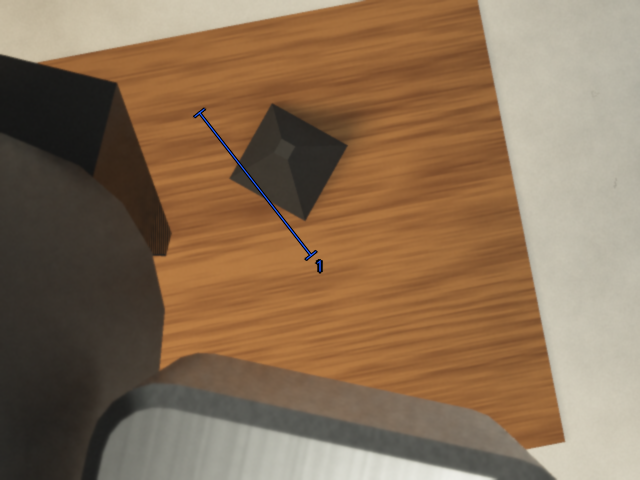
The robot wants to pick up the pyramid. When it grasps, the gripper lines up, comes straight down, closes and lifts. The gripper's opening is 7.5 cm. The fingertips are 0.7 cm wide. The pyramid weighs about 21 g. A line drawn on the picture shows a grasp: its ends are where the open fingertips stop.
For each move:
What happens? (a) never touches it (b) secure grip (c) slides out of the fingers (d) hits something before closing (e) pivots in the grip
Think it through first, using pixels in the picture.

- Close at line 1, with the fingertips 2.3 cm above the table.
Open fingertips: [199, 112] and [311, 255]
Way in: clear.
Between the pads: nothing. They close 0.2 cm to the side of it.
Answer: a
